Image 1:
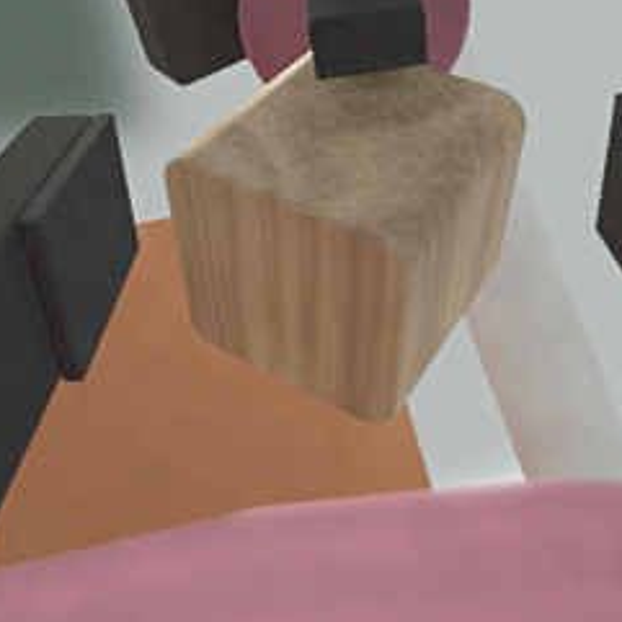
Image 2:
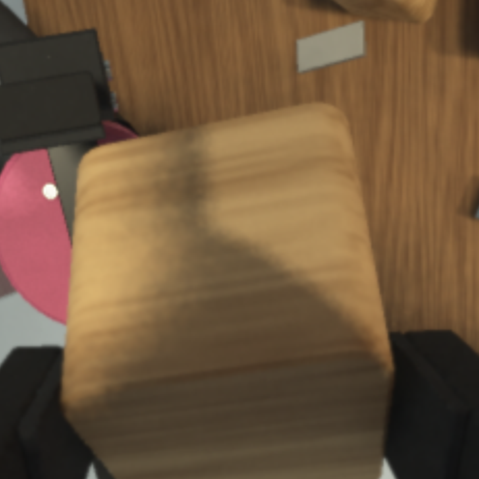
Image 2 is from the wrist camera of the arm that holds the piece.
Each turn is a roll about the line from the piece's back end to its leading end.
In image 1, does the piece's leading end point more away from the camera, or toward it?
Toward
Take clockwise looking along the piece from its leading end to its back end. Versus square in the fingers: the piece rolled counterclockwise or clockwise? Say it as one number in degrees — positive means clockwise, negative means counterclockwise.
+10
